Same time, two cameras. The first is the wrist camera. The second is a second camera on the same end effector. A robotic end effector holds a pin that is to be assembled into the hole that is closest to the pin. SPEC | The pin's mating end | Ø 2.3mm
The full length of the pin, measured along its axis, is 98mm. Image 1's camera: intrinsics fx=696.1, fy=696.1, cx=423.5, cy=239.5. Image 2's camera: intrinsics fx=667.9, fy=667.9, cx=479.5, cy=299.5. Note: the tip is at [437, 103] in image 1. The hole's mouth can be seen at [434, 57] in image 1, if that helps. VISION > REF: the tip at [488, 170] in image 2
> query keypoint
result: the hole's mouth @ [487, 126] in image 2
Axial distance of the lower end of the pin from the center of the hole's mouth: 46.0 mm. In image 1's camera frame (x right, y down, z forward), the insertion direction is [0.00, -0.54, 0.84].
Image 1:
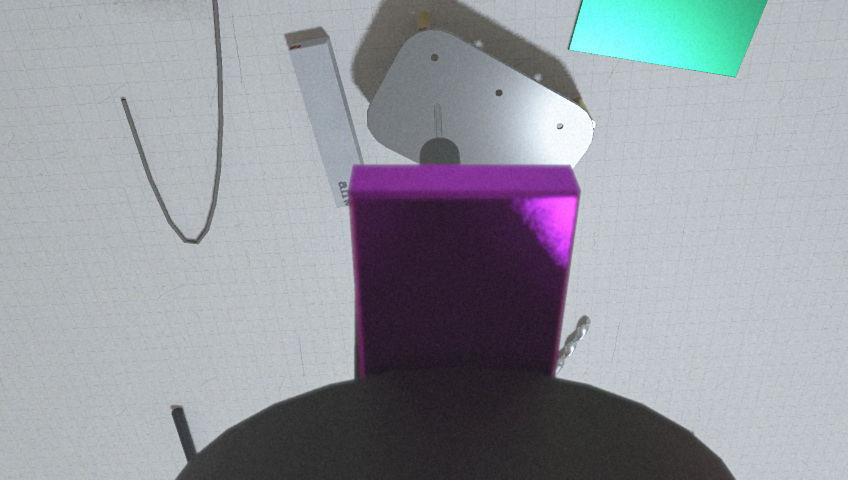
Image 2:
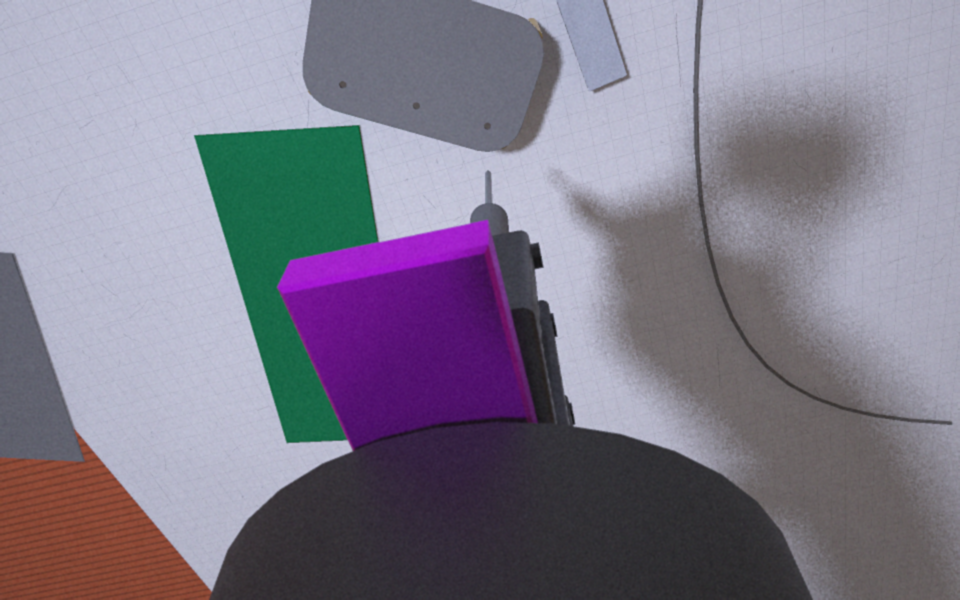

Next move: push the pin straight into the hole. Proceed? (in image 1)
Yes. It's lined up and straight, so push it straight in.
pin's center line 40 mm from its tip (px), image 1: [439, 158]
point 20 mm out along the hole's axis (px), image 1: [435, 75]
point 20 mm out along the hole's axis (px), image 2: [488, 143]
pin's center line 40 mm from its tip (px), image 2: [489, 222]
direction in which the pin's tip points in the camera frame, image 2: [0.00, -0.54, 0.84]
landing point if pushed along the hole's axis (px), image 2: [486, 126]
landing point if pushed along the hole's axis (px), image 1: [435, 57]
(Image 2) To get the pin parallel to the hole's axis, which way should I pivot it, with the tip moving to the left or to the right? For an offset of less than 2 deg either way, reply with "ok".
ok
